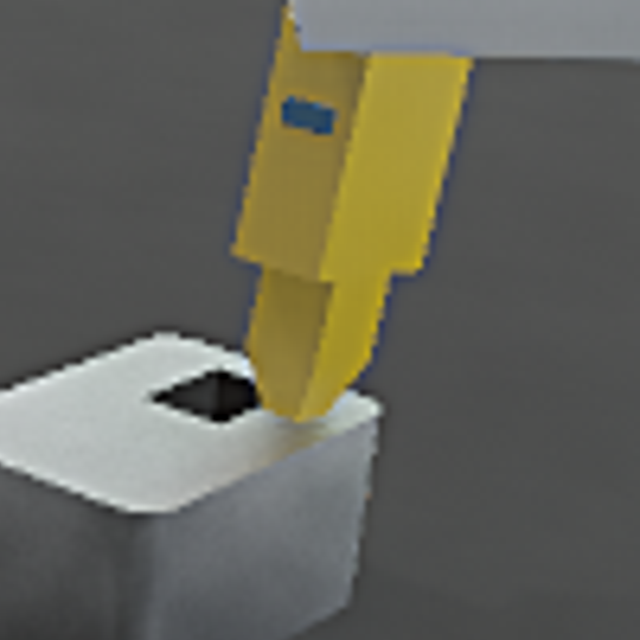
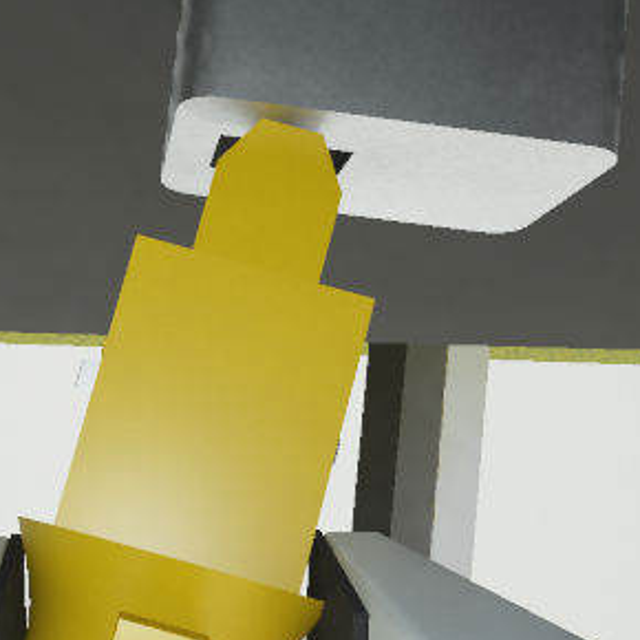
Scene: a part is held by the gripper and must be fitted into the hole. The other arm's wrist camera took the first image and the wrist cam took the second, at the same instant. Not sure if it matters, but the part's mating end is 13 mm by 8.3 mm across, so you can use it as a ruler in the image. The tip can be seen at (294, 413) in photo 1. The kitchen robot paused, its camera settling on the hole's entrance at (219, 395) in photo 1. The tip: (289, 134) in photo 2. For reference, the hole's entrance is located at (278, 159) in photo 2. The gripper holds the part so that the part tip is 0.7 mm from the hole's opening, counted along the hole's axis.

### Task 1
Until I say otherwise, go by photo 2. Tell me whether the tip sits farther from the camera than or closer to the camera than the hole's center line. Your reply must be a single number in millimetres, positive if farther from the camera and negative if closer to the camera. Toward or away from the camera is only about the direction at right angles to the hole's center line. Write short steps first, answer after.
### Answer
Photo 2: tip at (289, 134), hole at (278, 159)
Photo 1: tip at (294, 413), hole at (219, 395)
Let g be the gap along the axis, d the offset away from photo 2's camera, and s the offset to the right in photo 2
s ≈ 0.9 mm
In photo 2 it looks -2.7 mm out along the axis: 0.93 g + 0.36 d = -2.7
In photo 1 it looks 8.2 mm across the axis (right is positive): -0.92 d - 0.38 s = 8.2
Solving: g = 0.7 mm, d = -9.3 mm
So: -9.3
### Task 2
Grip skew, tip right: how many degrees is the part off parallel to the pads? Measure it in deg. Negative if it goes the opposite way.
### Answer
16
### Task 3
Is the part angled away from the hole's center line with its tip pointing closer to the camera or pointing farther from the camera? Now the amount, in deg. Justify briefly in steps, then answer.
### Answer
If it were straight, the part would be seen about 68° from end-on
It's seen about 66° from end-on
Its rear end leans 68 - 66 = 2° closer to the camera, so its tip points farther from the camera
So: 2° farther
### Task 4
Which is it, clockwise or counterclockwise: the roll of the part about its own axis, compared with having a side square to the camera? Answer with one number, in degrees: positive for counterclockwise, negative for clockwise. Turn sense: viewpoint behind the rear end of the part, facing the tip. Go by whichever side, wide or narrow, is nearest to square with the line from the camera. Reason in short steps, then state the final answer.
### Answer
Across its tip, its midline runs from (259, 126) to (319, 142)
Square to the camera, that would run from (259, 126) to (319, 141)
So it's rolled about 2° clockwise
So: -2
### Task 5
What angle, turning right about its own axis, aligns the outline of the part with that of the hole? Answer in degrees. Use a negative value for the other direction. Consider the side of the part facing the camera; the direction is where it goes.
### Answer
3
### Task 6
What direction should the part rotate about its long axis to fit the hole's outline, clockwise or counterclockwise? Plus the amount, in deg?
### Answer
3° clockwise
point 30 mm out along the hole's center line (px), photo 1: (254, 122)
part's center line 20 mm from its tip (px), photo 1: (337, 229)
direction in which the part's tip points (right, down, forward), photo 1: [-0.20, 0.93, 0.32]
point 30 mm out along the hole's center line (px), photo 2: (251, 418)
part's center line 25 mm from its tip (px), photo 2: (228, 358)
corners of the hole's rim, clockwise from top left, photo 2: (220, 134), (354, 152), (332, 182), (209, 166)
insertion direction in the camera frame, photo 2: [0.12, -0.99, 0.11]
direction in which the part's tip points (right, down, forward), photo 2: [0.27, -0.95, 0.12]
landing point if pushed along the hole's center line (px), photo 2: (290, 128)
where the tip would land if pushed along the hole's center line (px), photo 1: (293, 419)
